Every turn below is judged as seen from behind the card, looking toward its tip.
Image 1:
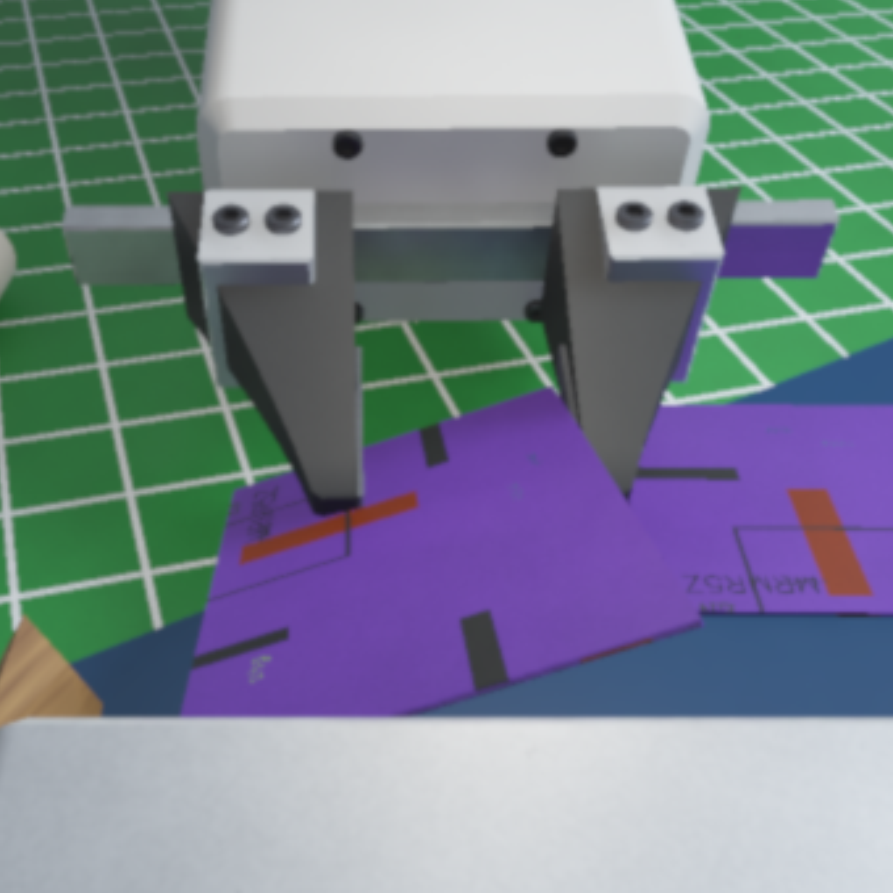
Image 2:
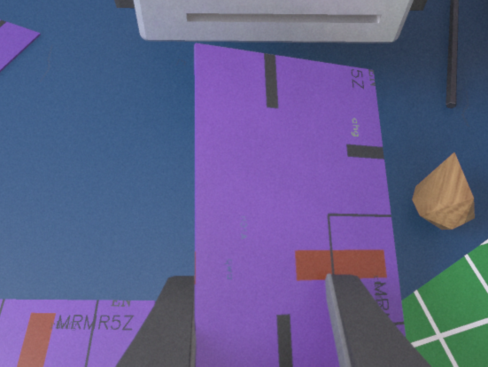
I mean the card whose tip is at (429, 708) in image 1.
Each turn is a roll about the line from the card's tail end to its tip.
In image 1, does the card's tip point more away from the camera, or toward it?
toward

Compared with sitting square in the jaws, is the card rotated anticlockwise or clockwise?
clockwise

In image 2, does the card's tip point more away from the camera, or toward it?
away

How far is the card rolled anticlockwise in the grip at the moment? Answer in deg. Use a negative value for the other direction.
-18.1
